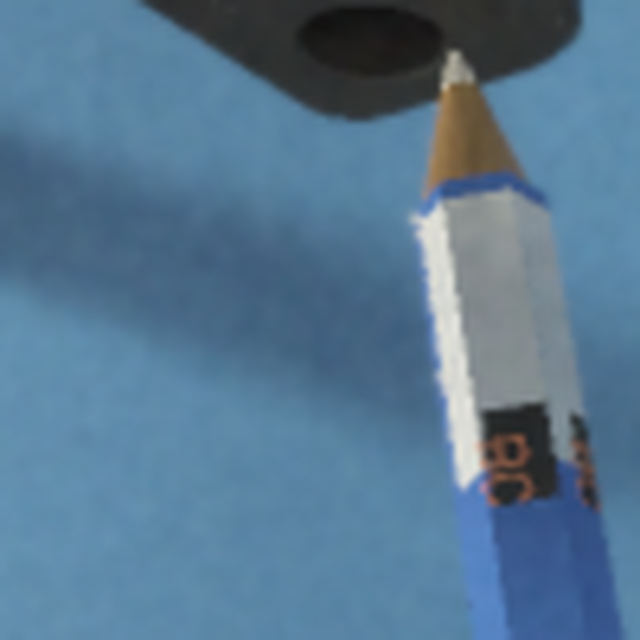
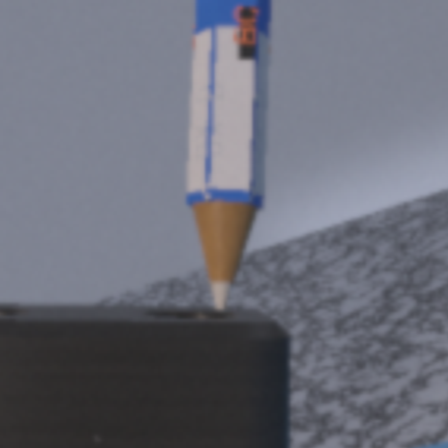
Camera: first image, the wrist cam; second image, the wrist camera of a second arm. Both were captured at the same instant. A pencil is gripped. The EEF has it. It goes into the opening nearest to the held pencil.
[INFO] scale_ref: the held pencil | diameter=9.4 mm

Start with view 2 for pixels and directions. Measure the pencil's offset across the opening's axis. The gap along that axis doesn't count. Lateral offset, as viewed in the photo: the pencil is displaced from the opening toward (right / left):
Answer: Right
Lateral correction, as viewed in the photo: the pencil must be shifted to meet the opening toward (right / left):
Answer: Left
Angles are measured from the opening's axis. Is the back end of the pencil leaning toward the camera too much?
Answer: No
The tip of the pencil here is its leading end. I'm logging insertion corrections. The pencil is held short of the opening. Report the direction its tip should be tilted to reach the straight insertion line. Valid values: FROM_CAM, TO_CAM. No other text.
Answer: FROM_CAM
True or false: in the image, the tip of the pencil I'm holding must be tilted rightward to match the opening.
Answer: True
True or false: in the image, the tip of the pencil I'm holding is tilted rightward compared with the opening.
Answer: False
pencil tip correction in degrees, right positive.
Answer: 2
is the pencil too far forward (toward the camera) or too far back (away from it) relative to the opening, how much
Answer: too far back, 5 mm
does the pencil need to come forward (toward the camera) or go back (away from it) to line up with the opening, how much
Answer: forward, 5 mm
